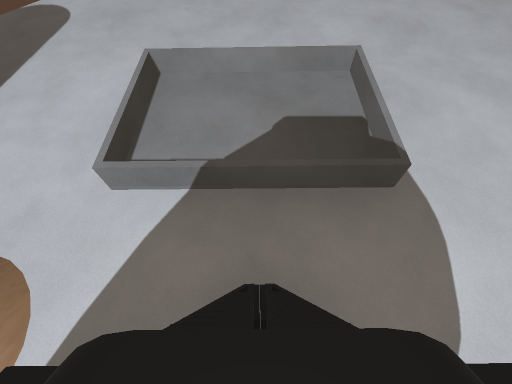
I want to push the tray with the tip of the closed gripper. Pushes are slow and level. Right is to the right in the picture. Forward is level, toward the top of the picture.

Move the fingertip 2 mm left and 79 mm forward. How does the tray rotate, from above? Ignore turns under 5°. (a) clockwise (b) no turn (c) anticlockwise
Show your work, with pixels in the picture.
The push goes from [259, 290] to [254, 147].
In the picture, it goes mostly up.
The center of mass is at [252, 113].
The push's line passes through the center of mass.
Pushing up, through the center of mass, slides it with almost no turn.
Answer: b

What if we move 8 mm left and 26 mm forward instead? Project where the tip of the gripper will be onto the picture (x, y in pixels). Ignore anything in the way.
[242, 232]

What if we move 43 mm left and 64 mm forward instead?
[181, 168]

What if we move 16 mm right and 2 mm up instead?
[300, 289]

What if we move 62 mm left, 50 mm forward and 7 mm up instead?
[134, 181]
